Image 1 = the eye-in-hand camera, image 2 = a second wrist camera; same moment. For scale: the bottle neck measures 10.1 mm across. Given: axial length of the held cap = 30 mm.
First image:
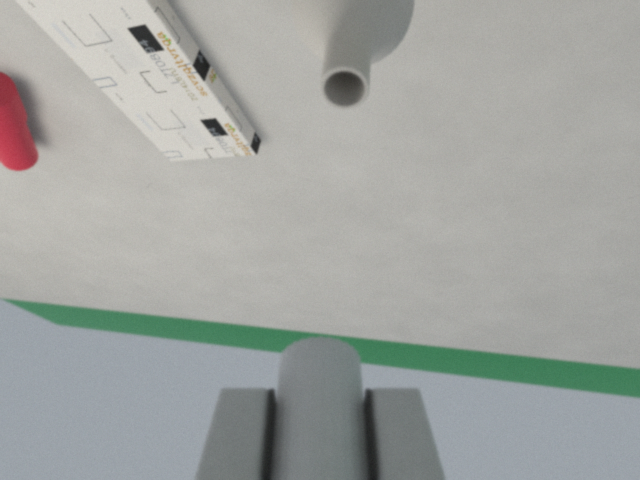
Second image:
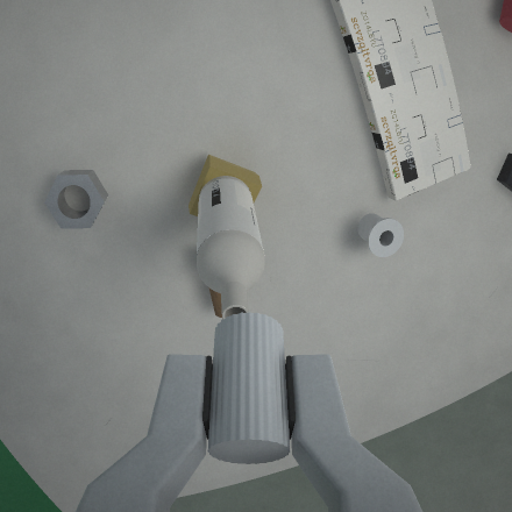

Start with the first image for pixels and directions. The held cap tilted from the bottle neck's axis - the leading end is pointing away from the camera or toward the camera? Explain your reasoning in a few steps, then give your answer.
If it were straight, the held cap would be seen about 66° from end-on
It's seen about 55° from end-on
Its back end leans 66 - 55 = 11° toward the camera, so its leading end points away from the camera
Answer: away

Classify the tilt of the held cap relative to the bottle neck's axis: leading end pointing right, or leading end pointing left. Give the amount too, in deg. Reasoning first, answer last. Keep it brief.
Leading end at (319, 361)
20 mm back along its center line: (319, 461)
If it were straight, that would be at (310, 468)
The difference has a component of 9.1 px right
At about 5.8 px/mm, that's 9.1 / 5.8 = 1.6 mm
Its back end leans asin(1.6 / 20) = 5° that way, so its leading end points left
Answer: 5 deg left

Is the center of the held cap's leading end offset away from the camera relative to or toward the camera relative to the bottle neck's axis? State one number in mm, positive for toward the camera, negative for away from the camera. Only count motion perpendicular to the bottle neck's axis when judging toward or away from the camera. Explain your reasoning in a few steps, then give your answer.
The first image: leading end at (319, 361), bottle neck at (344, 89)
The second image: leading end at (249, 332), bottle neck at (235, 315)
Let g be the gap along the axis, d the offset away from the first image's camera, and s the offset to the right in the first image
s ≈ 0.2 mm
In the first image it looks 52.4 mm out along the axis: 0.56 g + 0.83 d = 52.4
In the second image it looks 4.5 mm out along the axis: 0.67 g - 0.74 d - 0.07 s = 4.5
Solving: g = 43.8 mm, d = 33.6 mm
Answer: -33.6
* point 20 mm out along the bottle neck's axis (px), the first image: (338, 155)
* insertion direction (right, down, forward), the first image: [0.09, -0.78, 0.62]
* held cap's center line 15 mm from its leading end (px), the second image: (249, 388)
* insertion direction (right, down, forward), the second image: [-0.09, -0.51, 0.86]
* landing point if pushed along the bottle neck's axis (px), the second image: (237, 237)
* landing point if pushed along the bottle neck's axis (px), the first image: (334, 202)
